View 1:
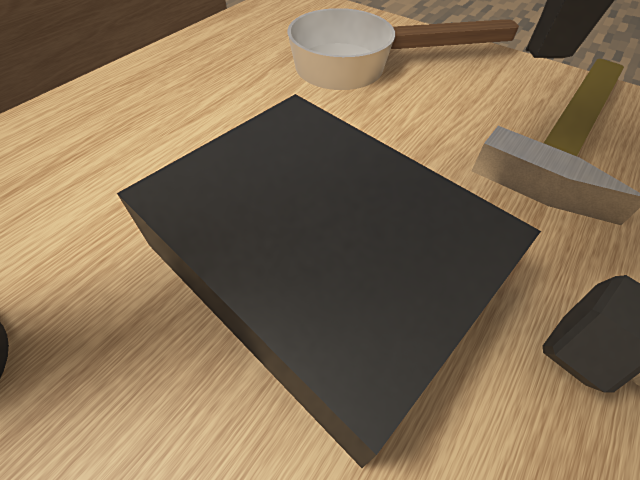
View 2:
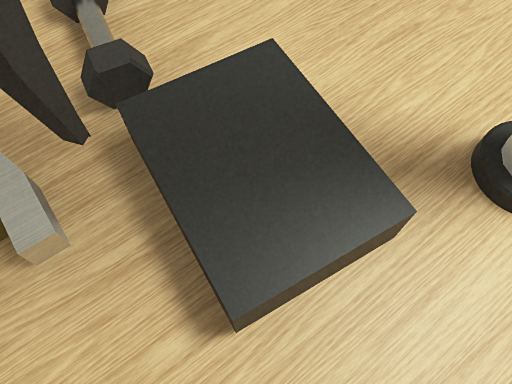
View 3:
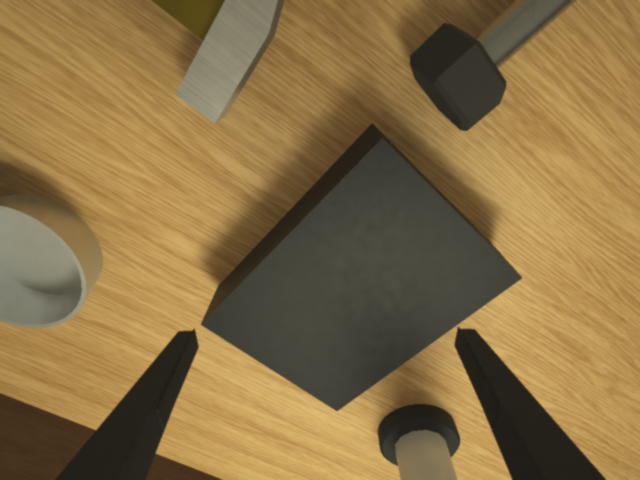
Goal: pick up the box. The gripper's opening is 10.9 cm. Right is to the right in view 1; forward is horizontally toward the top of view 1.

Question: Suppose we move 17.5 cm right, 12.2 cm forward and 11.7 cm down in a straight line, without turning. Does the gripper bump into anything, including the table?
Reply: No.
